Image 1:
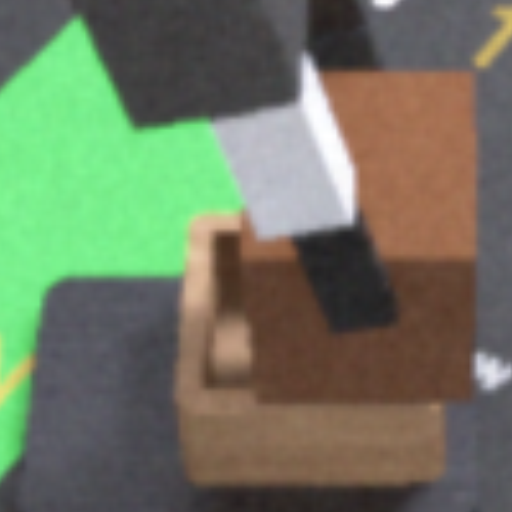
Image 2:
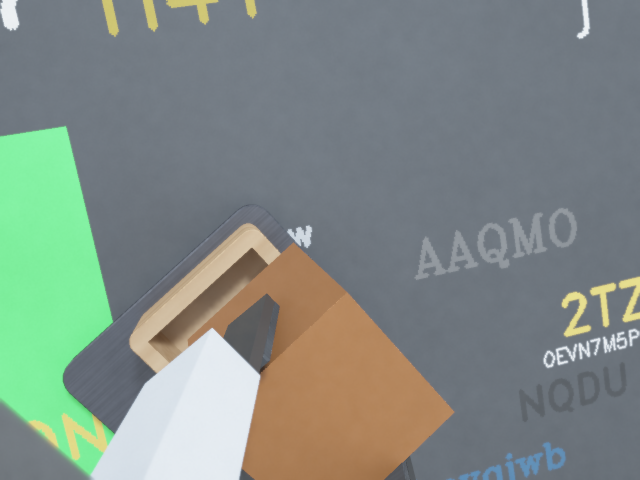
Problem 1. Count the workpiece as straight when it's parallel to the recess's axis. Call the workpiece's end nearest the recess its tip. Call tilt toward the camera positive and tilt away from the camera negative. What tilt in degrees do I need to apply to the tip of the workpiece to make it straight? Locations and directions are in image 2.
-7°

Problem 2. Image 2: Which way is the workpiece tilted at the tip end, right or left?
Left

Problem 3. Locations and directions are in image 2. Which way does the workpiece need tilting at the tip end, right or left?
Right

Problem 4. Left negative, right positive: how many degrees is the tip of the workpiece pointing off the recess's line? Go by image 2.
-4°

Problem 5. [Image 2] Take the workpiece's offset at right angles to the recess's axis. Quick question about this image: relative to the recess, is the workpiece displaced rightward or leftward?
It's displaced rightward.

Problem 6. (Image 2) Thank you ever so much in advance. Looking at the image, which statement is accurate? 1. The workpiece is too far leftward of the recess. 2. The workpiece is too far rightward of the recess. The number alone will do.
2

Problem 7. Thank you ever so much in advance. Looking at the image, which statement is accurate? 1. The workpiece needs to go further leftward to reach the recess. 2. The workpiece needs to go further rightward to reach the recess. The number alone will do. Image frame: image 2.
1
